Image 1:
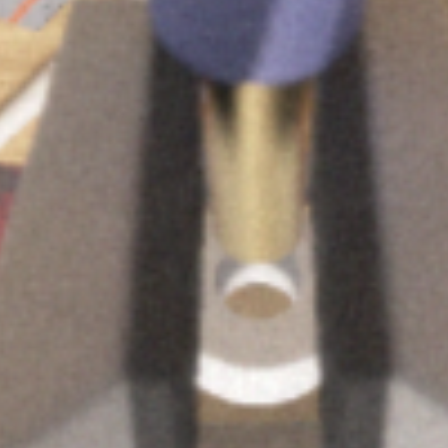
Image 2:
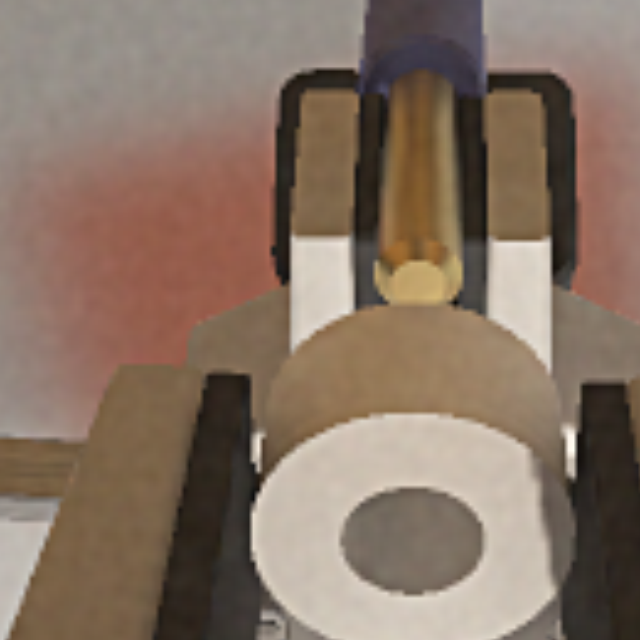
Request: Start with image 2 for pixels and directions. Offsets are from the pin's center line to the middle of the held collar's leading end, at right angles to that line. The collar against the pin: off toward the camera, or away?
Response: toward the camera
